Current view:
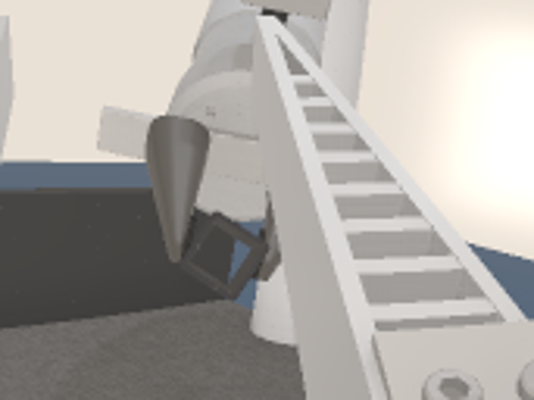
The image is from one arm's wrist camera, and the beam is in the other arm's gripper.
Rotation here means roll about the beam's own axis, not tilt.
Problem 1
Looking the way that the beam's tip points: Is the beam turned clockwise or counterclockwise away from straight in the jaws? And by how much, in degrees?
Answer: 22° counterclockwise
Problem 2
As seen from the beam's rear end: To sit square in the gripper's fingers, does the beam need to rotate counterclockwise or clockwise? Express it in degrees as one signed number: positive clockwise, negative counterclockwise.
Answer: +22
